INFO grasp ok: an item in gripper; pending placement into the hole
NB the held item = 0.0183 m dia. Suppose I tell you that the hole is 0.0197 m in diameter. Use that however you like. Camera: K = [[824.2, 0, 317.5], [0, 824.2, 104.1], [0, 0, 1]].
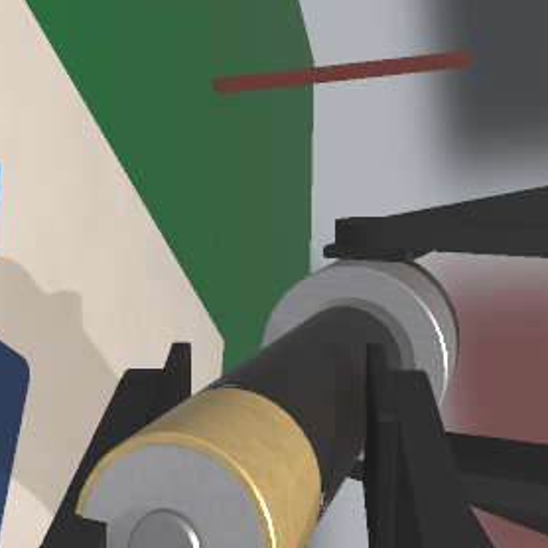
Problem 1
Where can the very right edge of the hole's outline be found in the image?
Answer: (408,366)
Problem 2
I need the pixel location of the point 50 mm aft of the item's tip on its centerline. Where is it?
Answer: (233,480)
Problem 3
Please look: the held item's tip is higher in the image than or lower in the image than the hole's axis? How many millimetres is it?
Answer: Higher, 2 mm
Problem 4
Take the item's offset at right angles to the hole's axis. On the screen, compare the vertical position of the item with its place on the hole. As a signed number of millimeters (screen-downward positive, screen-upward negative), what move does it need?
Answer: +2 mm
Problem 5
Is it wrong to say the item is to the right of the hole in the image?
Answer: No
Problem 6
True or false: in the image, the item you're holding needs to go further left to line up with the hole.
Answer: True
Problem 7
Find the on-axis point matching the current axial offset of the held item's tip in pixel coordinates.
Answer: (338,377)
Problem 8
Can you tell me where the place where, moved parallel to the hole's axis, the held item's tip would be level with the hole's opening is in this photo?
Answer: (357,350)
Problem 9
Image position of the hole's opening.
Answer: (351,362)
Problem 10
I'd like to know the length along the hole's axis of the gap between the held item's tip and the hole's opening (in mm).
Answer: 10 mm
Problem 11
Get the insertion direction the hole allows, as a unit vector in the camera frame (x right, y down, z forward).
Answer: [0.25, 0.07, 0.97]
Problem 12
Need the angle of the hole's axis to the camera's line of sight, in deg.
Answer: 18°
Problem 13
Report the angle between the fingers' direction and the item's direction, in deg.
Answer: 22°
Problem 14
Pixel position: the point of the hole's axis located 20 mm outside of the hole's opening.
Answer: (322,395)
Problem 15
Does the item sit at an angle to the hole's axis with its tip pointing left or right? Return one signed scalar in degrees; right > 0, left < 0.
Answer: 0
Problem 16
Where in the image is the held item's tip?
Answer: (345,364)
